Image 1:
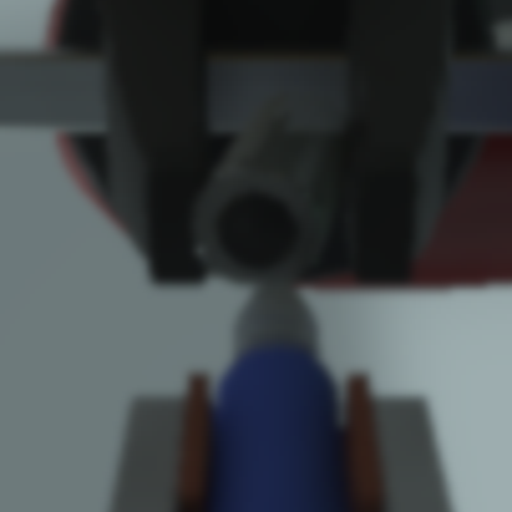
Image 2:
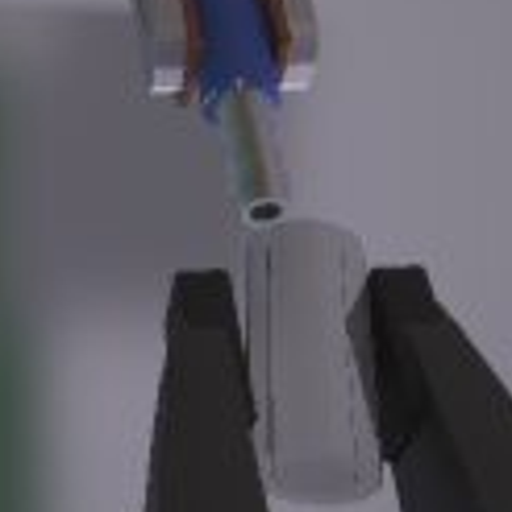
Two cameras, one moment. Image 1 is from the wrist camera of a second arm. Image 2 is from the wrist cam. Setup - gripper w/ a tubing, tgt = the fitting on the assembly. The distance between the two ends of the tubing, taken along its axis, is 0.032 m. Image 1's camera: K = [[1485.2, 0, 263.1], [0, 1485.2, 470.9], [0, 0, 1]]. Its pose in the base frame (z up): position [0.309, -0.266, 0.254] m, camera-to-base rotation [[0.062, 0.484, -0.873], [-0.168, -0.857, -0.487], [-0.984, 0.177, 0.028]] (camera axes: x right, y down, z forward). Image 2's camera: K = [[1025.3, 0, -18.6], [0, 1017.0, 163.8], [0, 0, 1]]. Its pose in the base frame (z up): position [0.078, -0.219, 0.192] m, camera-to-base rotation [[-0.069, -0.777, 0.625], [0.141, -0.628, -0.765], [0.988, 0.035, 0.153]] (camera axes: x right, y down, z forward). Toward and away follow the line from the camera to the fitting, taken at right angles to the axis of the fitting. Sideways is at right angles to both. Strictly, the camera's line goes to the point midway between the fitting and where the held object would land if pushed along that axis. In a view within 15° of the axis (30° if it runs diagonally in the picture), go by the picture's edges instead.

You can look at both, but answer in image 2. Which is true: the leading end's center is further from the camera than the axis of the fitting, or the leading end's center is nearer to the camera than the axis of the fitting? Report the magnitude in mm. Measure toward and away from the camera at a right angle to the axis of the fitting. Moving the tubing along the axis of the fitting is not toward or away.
Nearer, 4.5 mm
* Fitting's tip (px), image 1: [276, 314]
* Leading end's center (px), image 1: [257, 231]
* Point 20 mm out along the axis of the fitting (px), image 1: [274, 247]
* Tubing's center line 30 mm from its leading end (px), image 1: [297, 150]
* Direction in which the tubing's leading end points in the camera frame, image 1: [-0.17, 0.49, -0.86]
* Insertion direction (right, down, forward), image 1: [0.00, 0.49, -0.87]
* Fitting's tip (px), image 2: [266, 212]
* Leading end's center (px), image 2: [304, 251]
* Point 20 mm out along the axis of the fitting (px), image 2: [294, 335]
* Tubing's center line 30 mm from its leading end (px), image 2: [312, 465]
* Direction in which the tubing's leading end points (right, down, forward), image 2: [0.16, -0.76, 0.62]
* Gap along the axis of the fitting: 10.6 mm
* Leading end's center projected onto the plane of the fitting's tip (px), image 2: [288, 188]
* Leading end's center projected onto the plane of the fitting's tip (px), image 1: [256, 266]
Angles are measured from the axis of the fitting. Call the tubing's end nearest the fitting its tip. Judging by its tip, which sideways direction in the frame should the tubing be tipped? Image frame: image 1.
Right
